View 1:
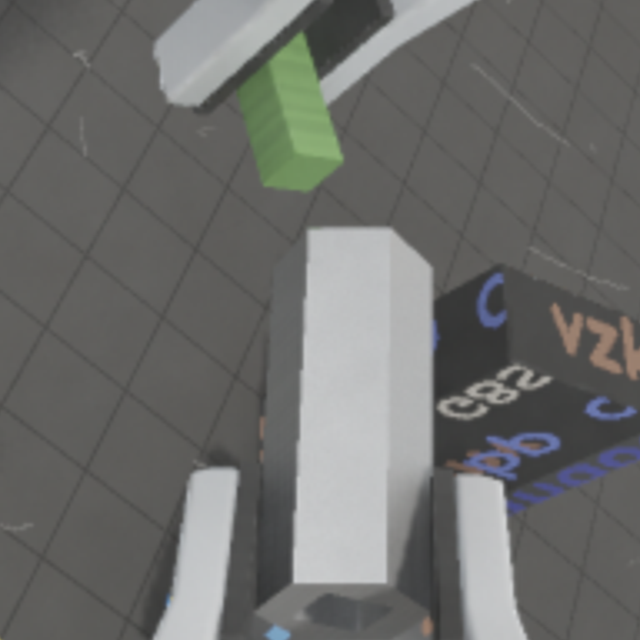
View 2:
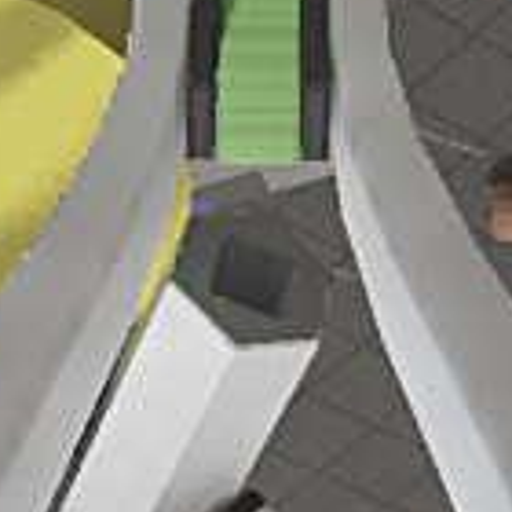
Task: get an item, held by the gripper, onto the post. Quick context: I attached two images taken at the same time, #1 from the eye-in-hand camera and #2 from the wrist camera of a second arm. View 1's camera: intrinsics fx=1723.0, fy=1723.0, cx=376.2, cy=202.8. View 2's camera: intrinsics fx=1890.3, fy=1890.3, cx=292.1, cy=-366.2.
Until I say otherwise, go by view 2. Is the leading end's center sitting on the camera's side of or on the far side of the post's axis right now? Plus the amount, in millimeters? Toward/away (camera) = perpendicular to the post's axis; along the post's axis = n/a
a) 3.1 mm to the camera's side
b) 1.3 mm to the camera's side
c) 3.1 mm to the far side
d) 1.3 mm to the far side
a

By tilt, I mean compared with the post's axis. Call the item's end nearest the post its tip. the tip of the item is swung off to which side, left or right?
right

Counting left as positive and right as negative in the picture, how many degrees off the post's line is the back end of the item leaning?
18°

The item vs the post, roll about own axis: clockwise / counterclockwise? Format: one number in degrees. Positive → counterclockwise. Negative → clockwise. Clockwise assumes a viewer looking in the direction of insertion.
10

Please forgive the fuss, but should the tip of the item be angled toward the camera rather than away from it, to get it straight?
No

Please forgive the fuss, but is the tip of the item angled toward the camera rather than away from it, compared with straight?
Yes
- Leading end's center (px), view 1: [352, 264]
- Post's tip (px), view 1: [303, 173]
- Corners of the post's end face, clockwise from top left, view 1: [261, 185], [297, 153], [345, 160], [308, 191]
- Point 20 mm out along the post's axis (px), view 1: [355, 348]
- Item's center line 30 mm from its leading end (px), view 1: [344, 551]
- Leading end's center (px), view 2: [253, 276]
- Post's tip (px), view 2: [257, 137]
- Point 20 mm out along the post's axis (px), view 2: [255, 312]
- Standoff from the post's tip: 12.4 mm
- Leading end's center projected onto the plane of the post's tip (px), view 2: [255, 164]
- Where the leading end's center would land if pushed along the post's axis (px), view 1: [319, 157]
